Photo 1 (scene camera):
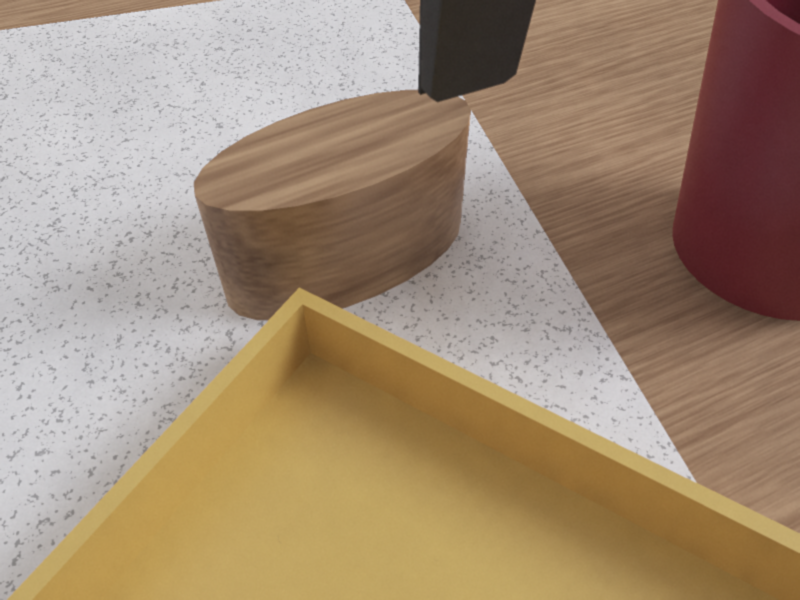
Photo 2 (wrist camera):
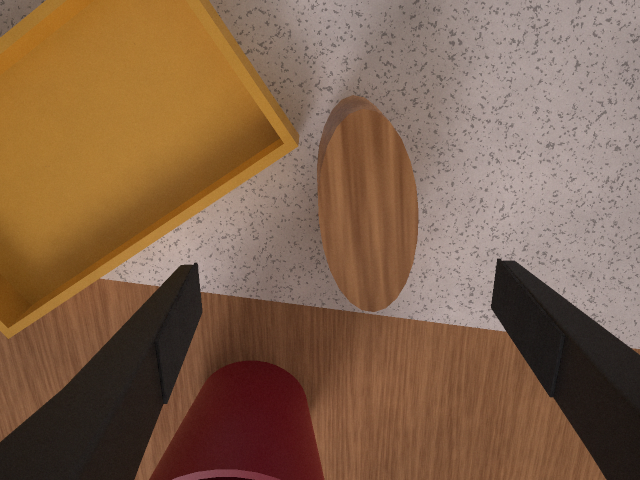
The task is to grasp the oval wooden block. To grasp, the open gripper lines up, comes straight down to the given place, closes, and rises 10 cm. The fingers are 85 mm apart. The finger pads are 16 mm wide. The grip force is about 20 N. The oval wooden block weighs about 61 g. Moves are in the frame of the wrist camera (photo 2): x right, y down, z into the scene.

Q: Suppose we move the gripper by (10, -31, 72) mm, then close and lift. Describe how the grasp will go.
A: It's held firmly, and lifts cleanly.

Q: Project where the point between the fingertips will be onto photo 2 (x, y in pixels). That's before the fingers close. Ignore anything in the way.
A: (362, 197)

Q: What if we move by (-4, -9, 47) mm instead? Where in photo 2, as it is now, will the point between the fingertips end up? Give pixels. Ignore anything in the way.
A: (331, 250)

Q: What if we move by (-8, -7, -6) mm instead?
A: (321, 263)

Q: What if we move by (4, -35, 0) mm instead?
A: (362, 166)

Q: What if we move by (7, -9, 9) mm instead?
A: (369, 253)

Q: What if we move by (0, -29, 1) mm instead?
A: (347, 185)

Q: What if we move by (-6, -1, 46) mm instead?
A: (324, 273)

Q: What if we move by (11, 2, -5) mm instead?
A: (389, 295)

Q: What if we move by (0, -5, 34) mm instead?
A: (341, 264)
